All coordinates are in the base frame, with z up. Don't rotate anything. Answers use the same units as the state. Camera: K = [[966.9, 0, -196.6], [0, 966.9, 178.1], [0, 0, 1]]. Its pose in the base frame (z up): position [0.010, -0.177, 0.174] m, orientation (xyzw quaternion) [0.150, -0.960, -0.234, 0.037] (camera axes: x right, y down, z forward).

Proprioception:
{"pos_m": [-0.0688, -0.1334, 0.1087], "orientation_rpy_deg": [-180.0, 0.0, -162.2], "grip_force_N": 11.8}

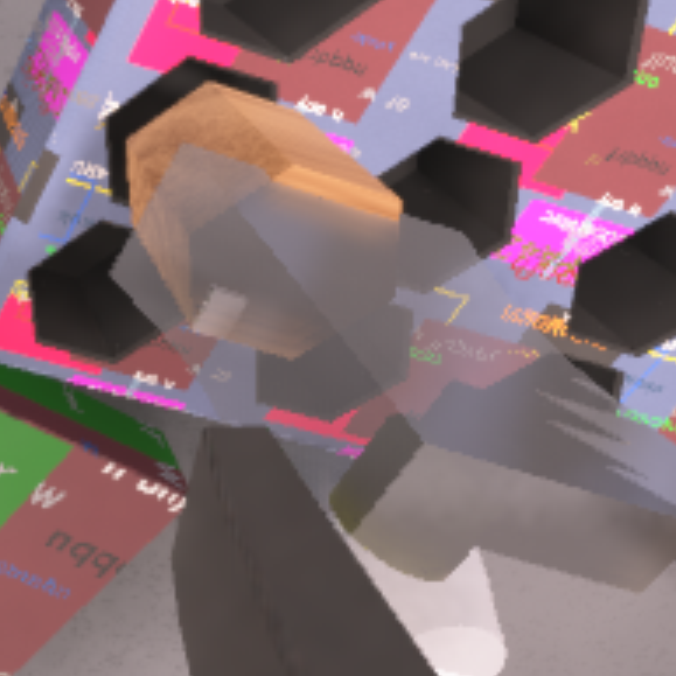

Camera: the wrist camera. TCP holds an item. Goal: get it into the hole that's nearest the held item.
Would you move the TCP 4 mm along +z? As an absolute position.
[-0.0688, -0.1334, 0.1127]
